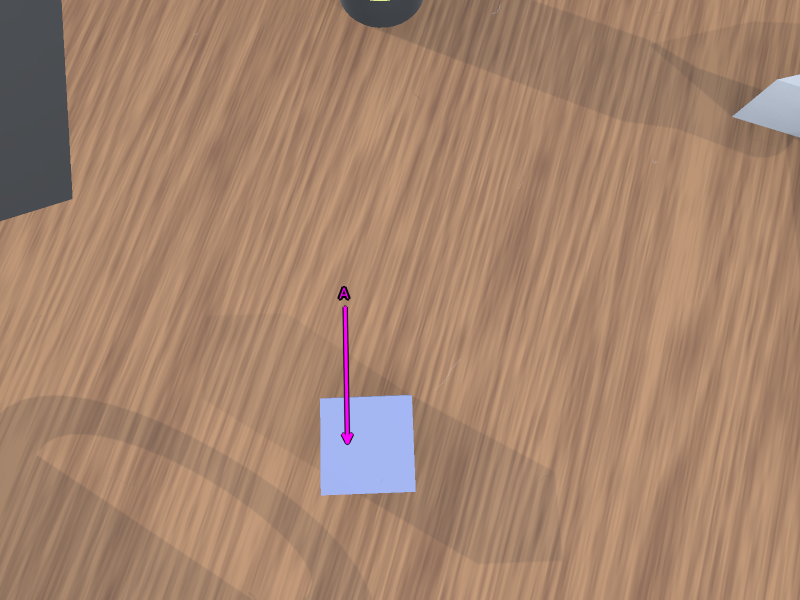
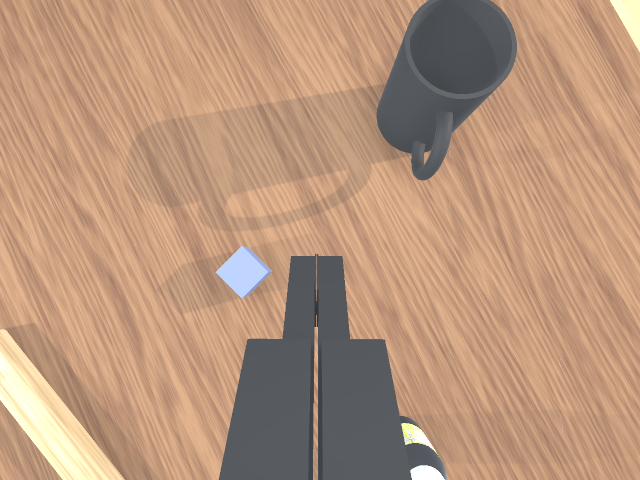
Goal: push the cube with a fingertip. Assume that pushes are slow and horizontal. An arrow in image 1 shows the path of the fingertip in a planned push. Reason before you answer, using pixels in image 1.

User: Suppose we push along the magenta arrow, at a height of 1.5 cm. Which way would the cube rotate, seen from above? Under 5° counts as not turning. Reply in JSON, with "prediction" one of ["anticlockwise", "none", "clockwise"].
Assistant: Center of mass: (369, 439)
Path: (345, 307) to (347, 442)
Looking along the push, its line passes 0.8 cm right of the center of mass.
Pushing on the right turns it counterclockwise.
Answer: {"prediction": "anticlockwise"}
